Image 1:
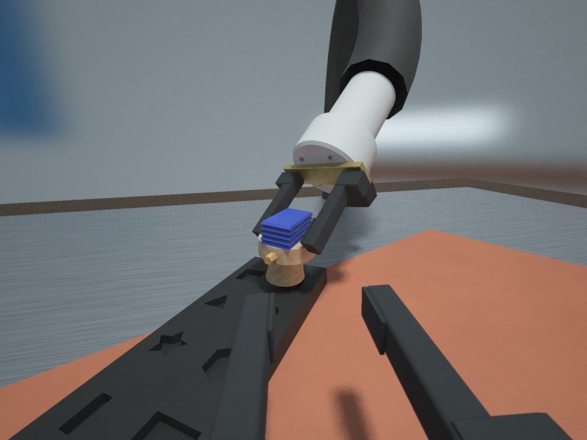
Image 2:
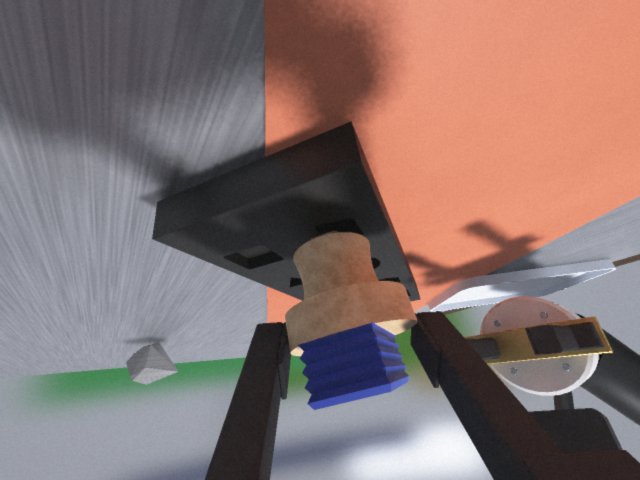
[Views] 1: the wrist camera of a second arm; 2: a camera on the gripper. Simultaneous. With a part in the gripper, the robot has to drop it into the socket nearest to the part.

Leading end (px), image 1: [285, 281]
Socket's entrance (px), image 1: [292, 283]
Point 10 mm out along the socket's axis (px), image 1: [292, 273]
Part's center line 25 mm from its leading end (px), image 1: [286, 256]
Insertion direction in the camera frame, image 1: [0.03, 0.96, 0.28]
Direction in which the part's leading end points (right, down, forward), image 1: [-0.06, 0.95, 0.31]
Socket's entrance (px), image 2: [341, 232]
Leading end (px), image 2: [328, 241]
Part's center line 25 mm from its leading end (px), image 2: [342, 293]
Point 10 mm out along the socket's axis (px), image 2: [344, 252]
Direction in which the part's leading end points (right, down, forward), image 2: [-0.22, -0.86, 0.46]
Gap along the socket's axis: 1.5 mm
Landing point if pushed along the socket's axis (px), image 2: [328, 238]
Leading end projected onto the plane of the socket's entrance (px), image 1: [285, 283]
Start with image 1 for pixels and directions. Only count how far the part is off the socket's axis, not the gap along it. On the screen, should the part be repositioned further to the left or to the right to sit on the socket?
It should be repositioned further to the right.
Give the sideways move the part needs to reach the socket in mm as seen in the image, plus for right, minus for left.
+7.1 mm
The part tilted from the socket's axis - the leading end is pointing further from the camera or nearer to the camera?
Further
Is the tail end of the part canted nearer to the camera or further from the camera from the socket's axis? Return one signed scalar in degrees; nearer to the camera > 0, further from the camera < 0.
2
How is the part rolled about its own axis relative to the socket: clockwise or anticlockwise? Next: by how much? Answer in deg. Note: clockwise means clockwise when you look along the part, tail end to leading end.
1 degree clockwise
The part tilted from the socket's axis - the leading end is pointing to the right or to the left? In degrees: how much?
5 degrees left
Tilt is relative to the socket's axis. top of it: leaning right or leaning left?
right
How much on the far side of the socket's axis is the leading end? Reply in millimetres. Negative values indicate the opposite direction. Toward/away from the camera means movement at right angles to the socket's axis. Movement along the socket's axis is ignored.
0.9
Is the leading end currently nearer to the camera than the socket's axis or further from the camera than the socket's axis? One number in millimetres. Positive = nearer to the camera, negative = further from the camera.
-0.9
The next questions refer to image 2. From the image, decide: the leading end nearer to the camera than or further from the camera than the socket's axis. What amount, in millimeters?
3.9 mm further
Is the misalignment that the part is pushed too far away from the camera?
Yes
